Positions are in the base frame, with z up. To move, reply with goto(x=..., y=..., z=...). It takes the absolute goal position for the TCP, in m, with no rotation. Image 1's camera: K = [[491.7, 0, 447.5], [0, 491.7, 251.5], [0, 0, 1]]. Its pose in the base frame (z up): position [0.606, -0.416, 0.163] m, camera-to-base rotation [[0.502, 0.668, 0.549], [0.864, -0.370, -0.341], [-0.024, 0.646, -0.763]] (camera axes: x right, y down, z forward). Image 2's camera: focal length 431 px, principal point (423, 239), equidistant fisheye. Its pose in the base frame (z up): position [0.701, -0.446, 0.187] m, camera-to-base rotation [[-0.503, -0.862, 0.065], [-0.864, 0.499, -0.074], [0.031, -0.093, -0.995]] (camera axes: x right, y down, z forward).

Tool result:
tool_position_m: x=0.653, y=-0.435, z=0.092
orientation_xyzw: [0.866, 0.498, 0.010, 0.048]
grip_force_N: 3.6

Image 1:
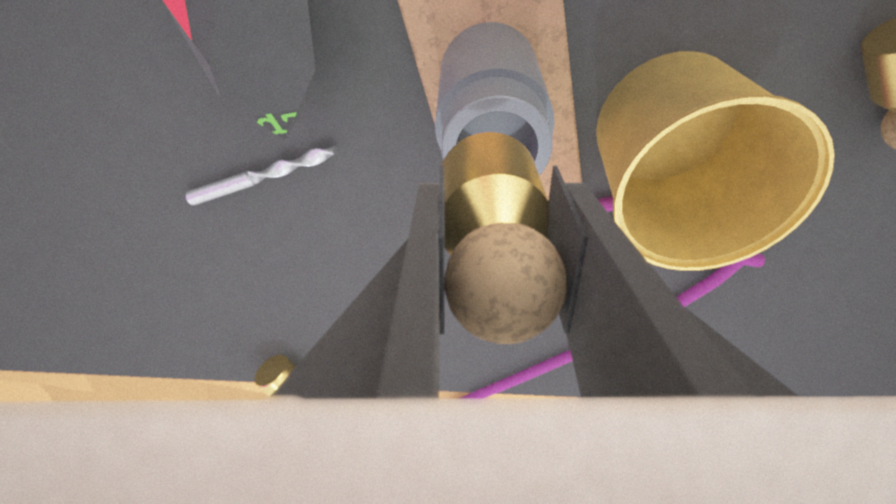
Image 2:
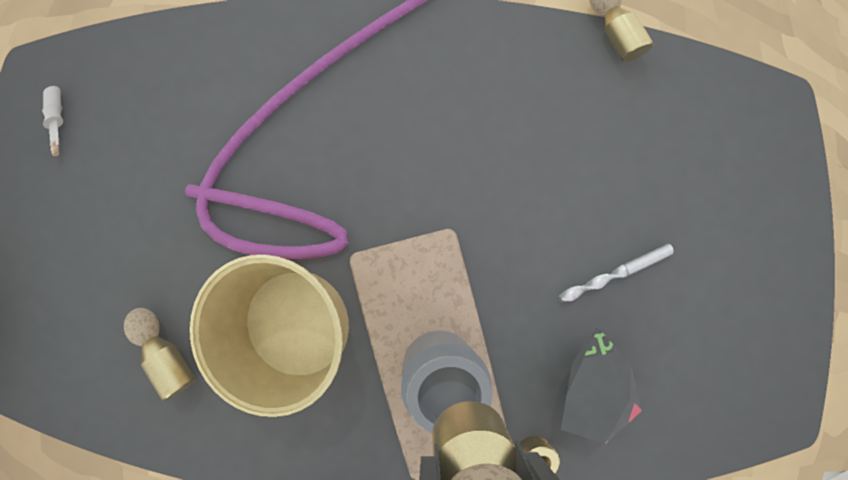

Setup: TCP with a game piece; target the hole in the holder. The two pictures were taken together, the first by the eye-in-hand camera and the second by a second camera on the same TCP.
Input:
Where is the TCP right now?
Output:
x=0.653, y=-0.435, z=0.092
